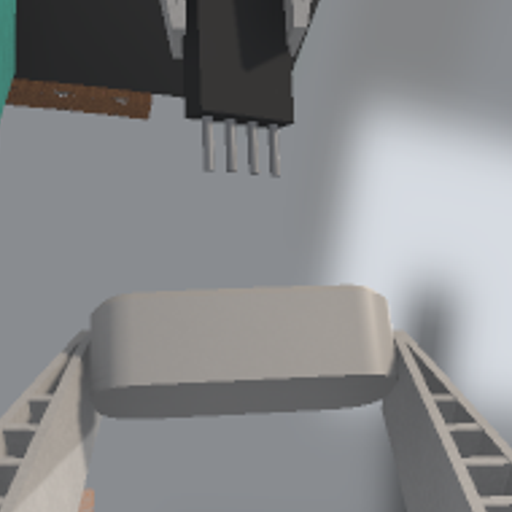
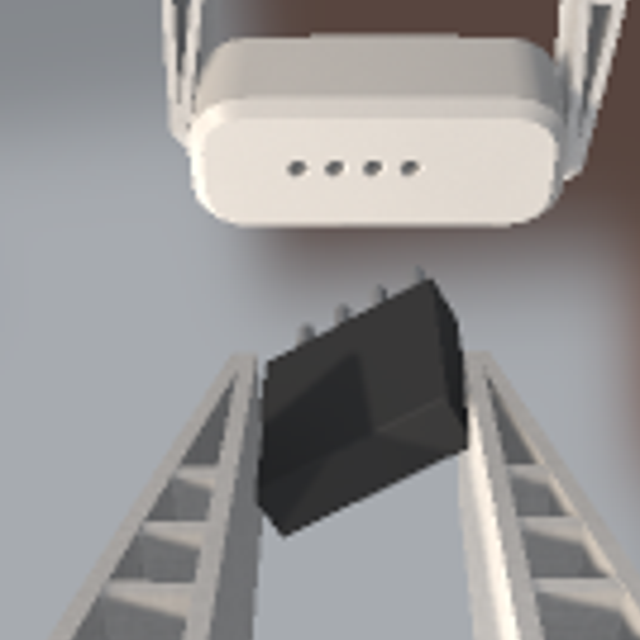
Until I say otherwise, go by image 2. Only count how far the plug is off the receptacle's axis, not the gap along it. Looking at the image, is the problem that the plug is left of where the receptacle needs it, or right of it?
It's right of it.

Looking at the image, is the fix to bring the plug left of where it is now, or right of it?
The fix is to bring it left.

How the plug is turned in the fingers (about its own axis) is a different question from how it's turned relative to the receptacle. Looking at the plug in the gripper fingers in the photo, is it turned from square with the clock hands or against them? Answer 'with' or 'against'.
against

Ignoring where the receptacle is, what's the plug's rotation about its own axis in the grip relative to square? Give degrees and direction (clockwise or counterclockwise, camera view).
30° counterclockwise

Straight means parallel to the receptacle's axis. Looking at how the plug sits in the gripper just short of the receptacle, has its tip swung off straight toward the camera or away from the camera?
Its tip has swung 22° away from the camera.

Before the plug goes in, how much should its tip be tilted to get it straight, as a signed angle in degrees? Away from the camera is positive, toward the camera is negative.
-22°

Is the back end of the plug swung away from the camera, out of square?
No

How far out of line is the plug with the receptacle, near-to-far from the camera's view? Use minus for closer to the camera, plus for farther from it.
-1.9 mm

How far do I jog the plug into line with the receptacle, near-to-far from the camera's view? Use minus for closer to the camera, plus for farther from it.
+1.9 mm

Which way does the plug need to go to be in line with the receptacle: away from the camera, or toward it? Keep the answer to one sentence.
It needs to go away from the camera.

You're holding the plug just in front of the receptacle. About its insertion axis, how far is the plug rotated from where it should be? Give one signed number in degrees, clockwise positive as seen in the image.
-30°

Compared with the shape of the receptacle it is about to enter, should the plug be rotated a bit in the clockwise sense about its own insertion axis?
Yes

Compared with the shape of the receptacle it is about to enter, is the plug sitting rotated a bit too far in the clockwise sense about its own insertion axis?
No
